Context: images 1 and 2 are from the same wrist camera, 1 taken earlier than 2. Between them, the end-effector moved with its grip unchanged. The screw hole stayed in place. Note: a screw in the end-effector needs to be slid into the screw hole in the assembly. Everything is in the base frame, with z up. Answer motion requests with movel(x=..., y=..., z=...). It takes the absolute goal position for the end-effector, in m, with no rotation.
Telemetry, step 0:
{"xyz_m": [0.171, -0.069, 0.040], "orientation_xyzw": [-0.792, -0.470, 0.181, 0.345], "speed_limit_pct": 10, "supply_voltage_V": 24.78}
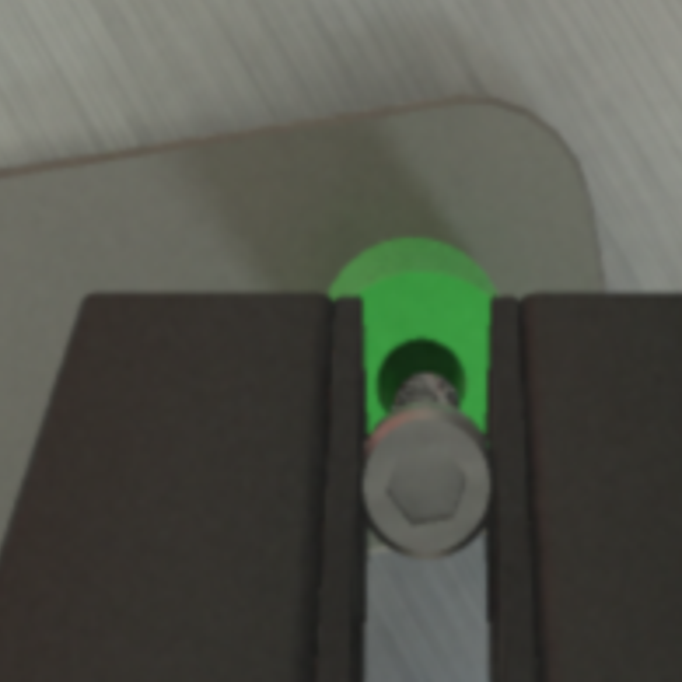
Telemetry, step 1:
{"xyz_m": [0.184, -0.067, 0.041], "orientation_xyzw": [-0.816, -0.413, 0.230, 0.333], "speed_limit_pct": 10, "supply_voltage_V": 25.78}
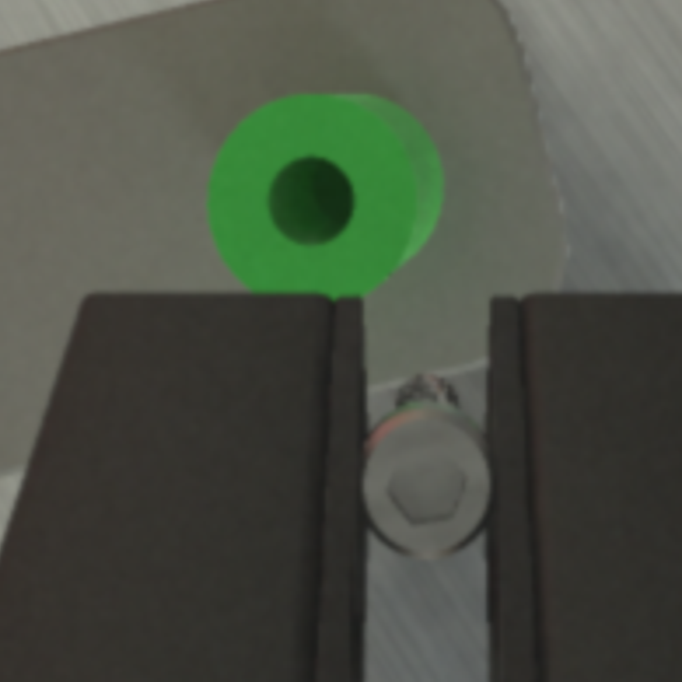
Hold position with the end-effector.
movel(x=0.184, y=-0.067, z=0.041)

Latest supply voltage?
25.78 V
